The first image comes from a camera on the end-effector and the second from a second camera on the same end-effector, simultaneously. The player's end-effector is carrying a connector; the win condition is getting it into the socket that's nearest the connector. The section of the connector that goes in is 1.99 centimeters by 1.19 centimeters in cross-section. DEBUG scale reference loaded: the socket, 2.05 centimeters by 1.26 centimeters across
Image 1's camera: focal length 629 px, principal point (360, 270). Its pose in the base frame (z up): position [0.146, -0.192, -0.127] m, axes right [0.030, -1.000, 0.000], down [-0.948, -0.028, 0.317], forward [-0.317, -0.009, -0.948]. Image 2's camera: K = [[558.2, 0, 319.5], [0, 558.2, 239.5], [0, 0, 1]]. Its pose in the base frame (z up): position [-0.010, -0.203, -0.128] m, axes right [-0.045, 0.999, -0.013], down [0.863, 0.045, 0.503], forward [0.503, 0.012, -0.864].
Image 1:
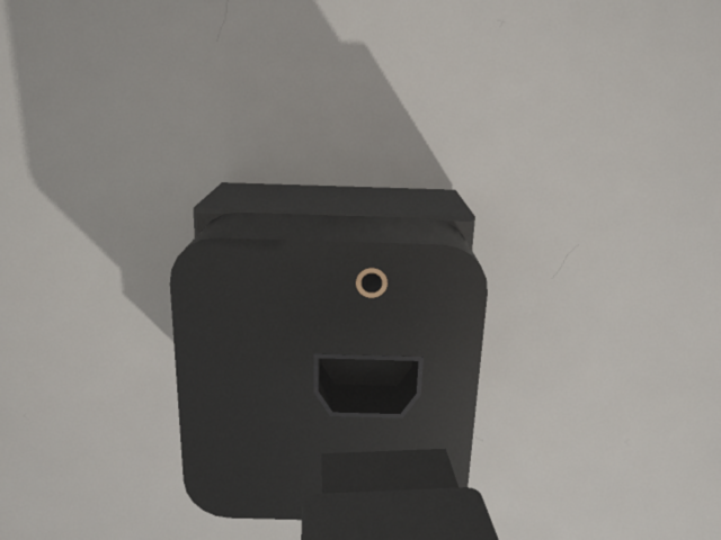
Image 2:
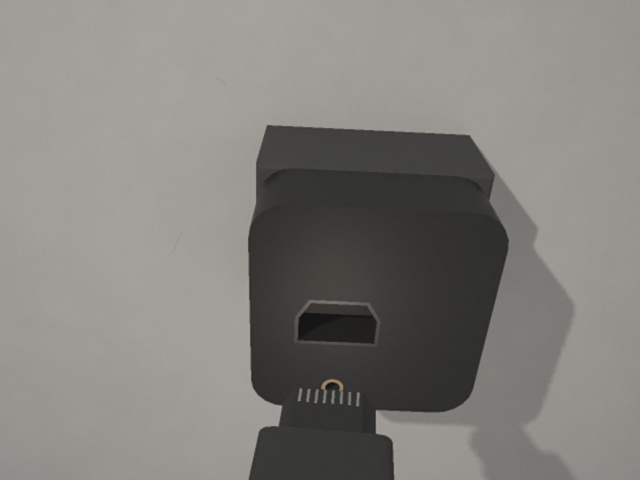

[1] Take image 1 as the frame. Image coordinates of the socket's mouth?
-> (367, 386)
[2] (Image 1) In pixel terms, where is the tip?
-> (383, 481)
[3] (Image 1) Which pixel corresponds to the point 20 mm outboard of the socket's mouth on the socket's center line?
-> (368, 442)
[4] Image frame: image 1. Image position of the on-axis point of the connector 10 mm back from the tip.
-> (390, 524)
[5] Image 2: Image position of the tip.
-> (329, 409)
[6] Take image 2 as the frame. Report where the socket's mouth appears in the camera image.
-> (337, 323)
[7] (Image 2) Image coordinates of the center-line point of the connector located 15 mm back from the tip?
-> (323, 468)
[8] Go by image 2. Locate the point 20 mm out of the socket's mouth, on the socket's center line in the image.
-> (338, 378)
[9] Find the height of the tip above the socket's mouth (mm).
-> 30 mm
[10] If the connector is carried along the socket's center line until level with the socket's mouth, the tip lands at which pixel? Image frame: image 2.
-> (328, 321)
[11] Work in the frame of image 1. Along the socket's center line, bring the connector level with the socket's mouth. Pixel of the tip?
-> (378, 389)
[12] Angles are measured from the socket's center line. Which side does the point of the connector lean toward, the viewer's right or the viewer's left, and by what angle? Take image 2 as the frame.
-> The viewer's right, 4°
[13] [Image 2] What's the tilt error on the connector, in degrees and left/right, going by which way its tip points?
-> 4° right
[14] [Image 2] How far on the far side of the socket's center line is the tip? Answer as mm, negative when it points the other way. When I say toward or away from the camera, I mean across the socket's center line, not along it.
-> -1
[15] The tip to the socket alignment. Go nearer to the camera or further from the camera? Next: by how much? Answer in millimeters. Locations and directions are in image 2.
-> Further, 1 mm
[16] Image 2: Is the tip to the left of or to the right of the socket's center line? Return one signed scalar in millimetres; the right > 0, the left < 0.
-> -2
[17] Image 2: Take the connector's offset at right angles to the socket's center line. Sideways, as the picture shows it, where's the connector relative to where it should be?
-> Too far left
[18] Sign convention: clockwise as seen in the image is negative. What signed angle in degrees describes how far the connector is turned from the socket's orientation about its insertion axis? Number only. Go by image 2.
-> 2
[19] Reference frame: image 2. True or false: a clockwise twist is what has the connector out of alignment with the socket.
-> False
